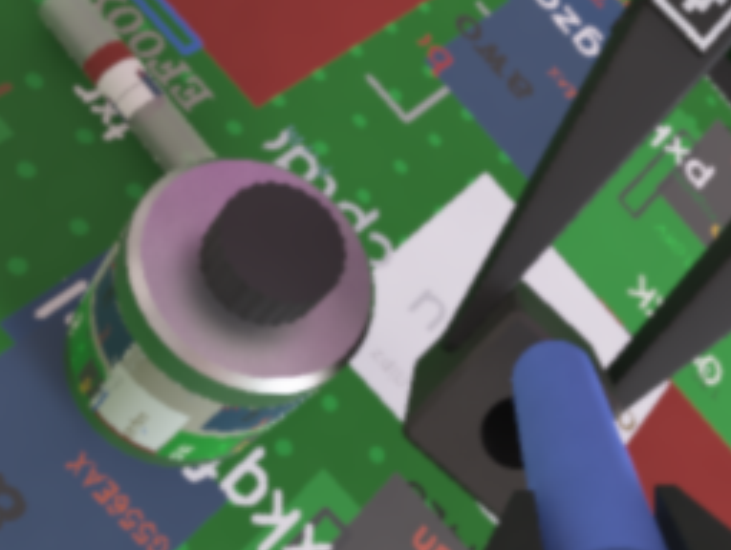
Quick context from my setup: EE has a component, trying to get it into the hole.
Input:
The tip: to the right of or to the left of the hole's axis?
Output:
Right
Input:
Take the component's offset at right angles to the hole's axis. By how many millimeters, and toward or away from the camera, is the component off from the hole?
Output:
12.1 mm toward the camera.
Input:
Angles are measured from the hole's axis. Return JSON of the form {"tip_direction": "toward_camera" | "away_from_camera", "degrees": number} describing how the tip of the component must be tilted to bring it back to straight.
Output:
{"tip_direction": "away_from_camera", "degrees": 2}
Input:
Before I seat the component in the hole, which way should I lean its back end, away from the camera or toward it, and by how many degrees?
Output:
Toward the camera, by 2 degrees.
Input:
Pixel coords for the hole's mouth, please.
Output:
(519, 433)
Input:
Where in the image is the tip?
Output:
(553, 379)
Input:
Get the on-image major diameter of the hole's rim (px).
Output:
78
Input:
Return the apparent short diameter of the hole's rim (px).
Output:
74
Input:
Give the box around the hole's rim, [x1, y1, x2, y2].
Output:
[480, 395, 557, 469]
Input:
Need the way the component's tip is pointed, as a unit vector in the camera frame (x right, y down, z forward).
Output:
[-0.02, -0.25, 0.97]
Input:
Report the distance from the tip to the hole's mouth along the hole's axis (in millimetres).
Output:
10.9
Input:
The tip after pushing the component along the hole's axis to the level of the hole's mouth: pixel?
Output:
(548, 364)
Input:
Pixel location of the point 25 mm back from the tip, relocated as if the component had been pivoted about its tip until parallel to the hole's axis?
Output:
(566, 422)
